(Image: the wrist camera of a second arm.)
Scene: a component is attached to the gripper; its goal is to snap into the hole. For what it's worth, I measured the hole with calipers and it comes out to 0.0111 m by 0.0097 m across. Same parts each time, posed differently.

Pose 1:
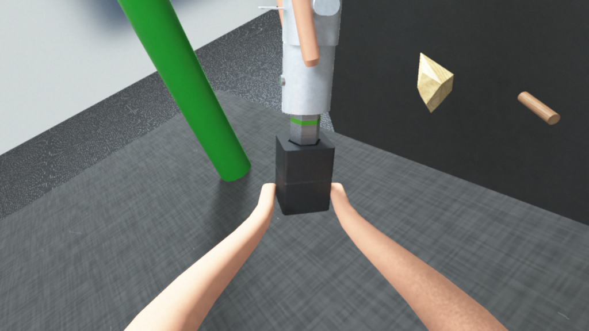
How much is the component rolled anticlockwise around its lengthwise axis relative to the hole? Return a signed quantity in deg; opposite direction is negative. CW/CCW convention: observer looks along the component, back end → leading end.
0
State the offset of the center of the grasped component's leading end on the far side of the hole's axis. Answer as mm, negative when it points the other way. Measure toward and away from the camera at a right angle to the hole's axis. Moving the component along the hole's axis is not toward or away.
0.0

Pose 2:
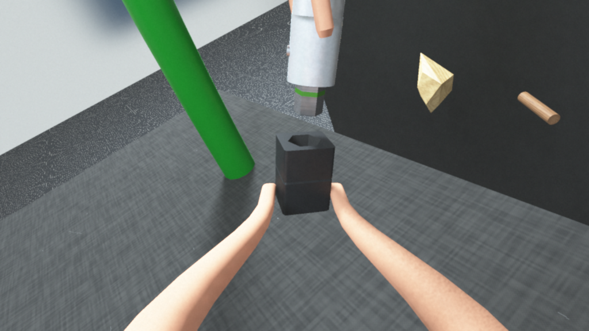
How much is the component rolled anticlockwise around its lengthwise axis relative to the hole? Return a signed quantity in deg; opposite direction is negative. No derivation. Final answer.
-18
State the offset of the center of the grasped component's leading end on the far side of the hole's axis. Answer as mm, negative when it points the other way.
7.8

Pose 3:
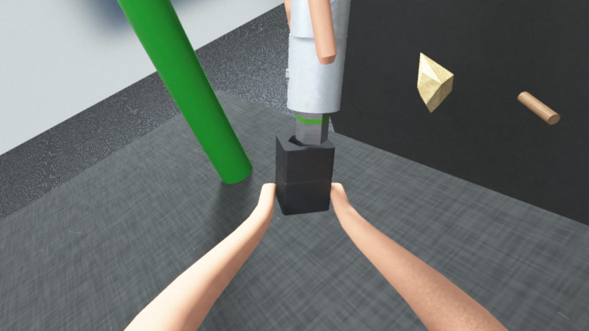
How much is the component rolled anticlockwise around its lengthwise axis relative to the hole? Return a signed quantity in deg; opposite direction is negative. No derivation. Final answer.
-15
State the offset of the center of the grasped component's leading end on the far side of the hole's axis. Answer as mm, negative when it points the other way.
-6.0

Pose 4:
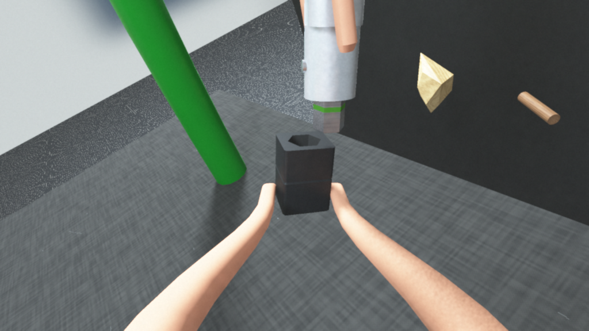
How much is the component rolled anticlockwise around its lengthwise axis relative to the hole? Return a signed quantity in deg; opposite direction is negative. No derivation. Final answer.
-7
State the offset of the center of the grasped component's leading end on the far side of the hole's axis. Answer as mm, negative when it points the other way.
-2.0

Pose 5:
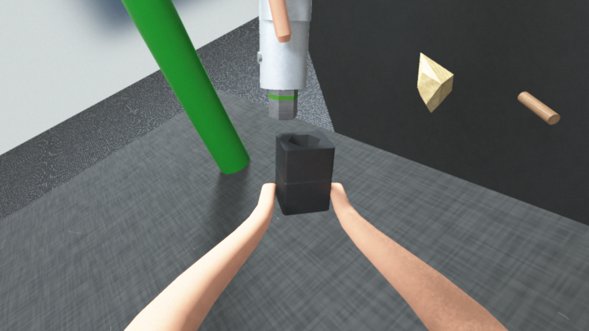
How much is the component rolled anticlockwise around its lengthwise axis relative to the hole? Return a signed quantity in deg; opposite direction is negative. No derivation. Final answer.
0
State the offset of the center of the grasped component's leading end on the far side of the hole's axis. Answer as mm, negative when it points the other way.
7.3

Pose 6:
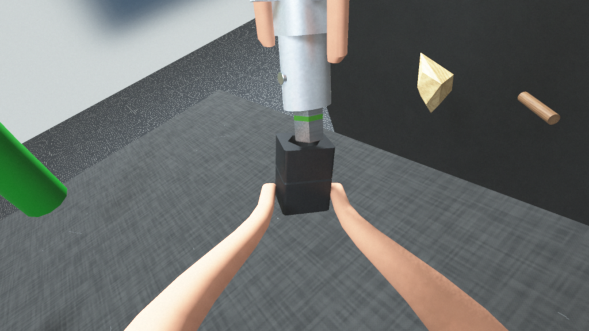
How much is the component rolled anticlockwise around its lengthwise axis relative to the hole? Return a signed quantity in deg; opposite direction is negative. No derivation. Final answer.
16
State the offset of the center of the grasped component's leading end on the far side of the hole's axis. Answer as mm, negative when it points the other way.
-5.1

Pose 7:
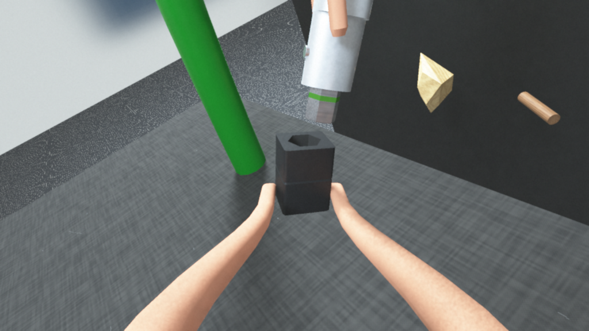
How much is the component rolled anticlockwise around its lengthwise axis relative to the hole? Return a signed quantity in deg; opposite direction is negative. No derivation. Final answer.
-4
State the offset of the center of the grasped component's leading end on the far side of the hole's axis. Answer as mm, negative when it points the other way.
-1.5

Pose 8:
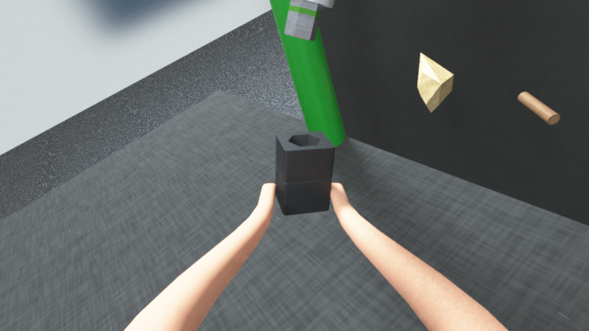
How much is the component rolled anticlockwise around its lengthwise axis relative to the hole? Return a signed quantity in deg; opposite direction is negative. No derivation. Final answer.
-6
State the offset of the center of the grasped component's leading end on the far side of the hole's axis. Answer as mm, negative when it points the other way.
6.8
